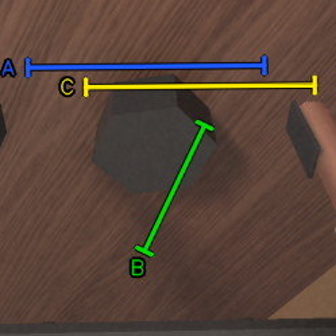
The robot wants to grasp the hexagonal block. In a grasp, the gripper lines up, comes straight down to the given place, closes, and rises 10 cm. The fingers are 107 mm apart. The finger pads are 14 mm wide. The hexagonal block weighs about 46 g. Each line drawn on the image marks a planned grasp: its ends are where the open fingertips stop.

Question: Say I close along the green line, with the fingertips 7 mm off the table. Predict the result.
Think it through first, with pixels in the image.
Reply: Open fingertips: [144, 251] and [204, 125]
Way in: a finger hits the hexagonal block at [196, 145].
Answer: A finger hits the hexagonal block on the way in.
